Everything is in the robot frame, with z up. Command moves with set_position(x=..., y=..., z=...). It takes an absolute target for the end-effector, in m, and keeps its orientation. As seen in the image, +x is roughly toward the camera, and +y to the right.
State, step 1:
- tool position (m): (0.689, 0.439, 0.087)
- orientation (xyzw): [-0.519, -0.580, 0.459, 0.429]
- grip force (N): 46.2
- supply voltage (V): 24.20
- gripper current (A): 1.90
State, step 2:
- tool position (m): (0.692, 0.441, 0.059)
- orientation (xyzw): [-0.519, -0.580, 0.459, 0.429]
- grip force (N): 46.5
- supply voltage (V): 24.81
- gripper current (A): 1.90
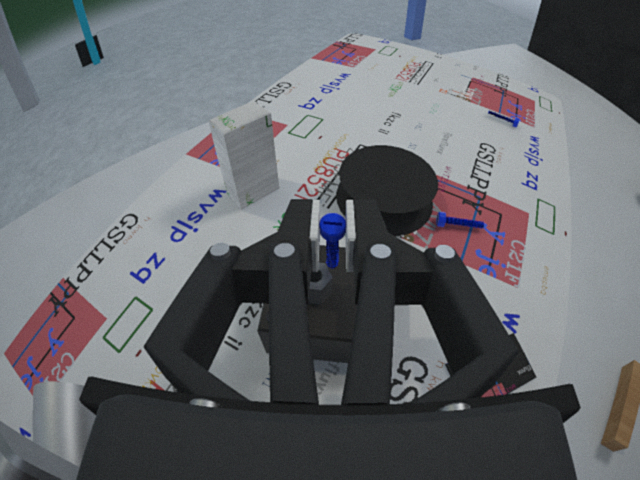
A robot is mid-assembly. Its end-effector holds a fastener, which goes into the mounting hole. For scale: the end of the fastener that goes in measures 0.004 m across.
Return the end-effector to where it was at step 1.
set_position(x=0.689, y=0.439, z=0.087)
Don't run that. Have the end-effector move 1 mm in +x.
set_position(x=0.693, y=0.441, z=0.059)
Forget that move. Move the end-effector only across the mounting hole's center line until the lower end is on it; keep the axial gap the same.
set_position(x=0.696, y=0.435, z=0.059)
